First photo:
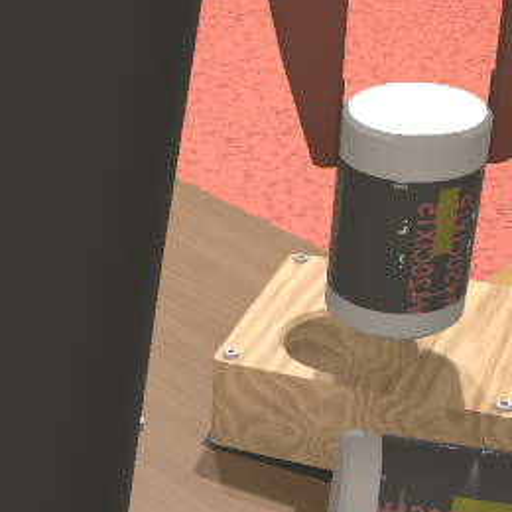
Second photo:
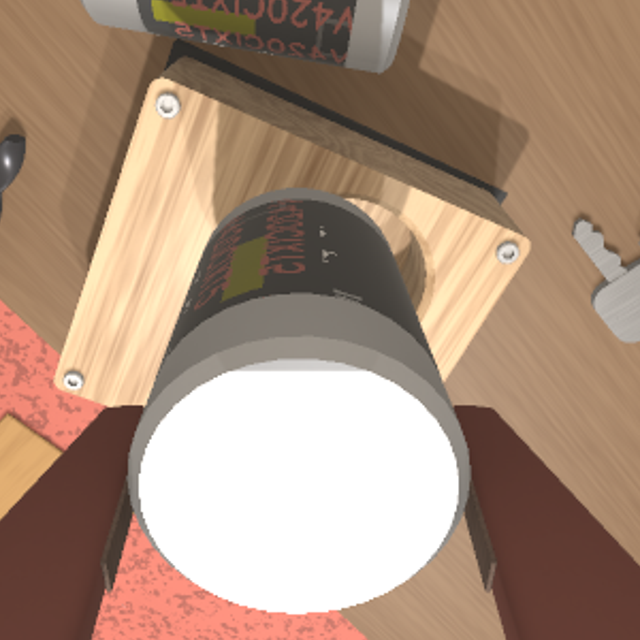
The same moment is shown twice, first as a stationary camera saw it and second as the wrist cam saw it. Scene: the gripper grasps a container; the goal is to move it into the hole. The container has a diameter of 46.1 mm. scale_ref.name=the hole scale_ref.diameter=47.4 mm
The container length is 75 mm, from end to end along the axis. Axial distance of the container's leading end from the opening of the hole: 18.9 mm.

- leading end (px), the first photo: (392, 307)
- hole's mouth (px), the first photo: (350, 340)
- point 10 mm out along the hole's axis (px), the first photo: (353, 316)
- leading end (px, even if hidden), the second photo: (297, 281)
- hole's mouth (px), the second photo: (339, 284)
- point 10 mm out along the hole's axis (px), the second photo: (341, 302)
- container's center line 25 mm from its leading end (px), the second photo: (297, 329)
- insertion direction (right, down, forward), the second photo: [0.00, -0.46, 0.89]
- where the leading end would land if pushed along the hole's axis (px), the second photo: (297, 249)
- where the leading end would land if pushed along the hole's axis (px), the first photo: (387, 354)
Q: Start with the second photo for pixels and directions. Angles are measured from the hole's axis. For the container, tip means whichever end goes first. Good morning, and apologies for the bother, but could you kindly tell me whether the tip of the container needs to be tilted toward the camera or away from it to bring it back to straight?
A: Toward
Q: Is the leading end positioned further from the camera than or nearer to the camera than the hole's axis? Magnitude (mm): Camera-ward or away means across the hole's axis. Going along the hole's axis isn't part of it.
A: nearer, 11.0 mm
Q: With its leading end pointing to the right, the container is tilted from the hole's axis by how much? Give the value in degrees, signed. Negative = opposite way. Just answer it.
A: -0.4
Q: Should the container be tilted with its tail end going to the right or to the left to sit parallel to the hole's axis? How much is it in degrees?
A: left, 0.4°
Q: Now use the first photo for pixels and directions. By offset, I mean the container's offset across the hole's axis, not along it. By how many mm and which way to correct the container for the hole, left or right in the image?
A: 13.0 mm left
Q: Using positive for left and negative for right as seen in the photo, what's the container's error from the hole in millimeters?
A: -13.0 mm
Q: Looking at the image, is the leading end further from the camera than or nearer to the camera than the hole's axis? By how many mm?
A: nearer, 7.6 mm
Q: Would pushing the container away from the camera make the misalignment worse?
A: No
